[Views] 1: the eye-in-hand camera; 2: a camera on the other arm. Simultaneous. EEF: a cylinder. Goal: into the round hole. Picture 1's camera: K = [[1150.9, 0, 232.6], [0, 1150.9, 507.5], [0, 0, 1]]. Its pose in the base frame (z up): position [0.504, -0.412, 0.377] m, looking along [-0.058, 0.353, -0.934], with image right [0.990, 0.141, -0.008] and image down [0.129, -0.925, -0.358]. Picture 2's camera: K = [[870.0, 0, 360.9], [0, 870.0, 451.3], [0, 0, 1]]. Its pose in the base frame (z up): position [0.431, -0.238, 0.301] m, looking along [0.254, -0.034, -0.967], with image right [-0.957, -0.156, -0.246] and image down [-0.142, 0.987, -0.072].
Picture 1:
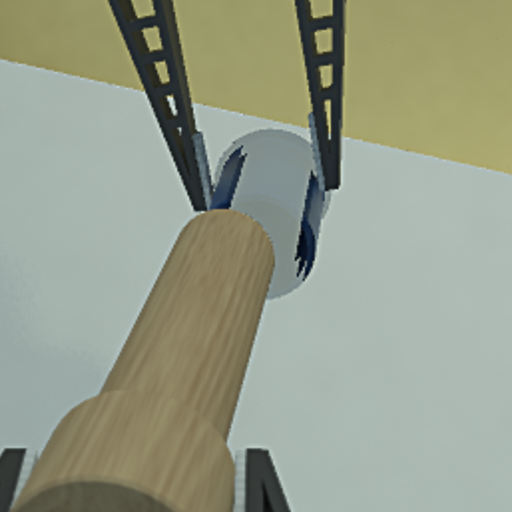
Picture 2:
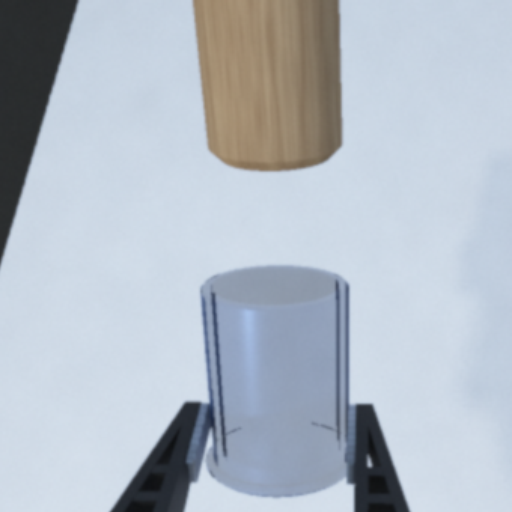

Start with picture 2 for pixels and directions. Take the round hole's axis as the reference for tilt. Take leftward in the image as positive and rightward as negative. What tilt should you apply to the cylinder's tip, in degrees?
2°
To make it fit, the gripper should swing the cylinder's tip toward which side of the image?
Left
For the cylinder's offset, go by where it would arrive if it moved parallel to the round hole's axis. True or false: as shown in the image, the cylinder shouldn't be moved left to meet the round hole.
False
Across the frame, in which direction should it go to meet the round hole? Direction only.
left
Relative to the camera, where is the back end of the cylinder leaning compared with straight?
Toward the camera
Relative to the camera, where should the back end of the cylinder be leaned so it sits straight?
Away from the camera
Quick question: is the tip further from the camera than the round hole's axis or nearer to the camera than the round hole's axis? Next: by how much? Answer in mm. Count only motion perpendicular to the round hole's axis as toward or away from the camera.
9.8 mm nearer
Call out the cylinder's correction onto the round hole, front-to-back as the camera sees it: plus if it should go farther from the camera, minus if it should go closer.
+9.8 mm
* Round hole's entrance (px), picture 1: (257,248)
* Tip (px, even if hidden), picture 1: (225,255)
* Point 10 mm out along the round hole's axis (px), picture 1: (252,268)
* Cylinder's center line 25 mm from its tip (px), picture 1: (207,303)
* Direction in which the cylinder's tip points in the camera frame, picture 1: [0.13, -0.53, 0.84]
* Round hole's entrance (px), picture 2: (275,284)
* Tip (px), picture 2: (276,156)
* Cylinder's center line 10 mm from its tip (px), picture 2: (271,85)
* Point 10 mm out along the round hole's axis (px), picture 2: (273,226)
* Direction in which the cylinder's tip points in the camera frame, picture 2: [0.01, 0.84, 0.55]
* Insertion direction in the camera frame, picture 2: [-0.01, 0.88, 0.47]
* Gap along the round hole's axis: 22.9 mm
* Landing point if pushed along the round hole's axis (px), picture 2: (281,302)
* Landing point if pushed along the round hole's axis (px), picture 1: (239,208)
